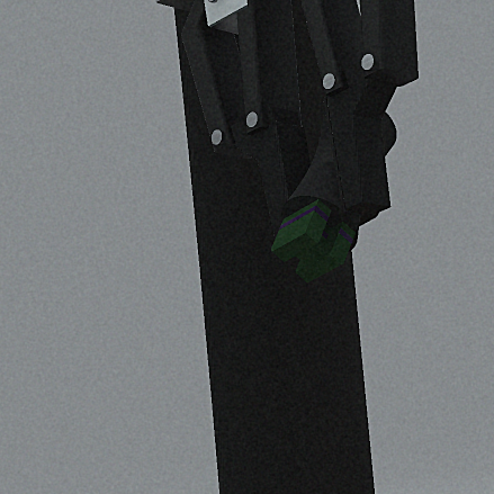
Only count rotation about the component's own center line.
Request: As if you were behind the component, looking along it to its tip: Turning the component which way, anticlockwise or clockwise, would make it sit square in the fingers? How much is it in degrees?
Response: 5° anticlockwise

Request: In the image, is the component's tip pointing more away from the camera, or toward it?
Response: toward
